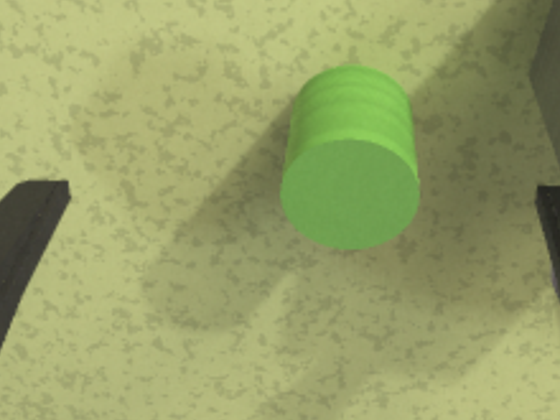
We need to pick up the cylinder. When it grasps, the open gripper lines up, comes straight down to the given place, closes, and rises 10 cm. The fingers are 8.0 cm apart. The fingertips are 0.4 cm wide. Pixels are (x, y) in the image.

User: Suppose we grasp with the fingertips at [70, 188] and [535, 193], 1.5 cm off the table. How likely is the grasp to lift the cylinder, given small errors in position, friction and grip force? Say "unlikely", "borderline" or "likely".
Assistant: borderline
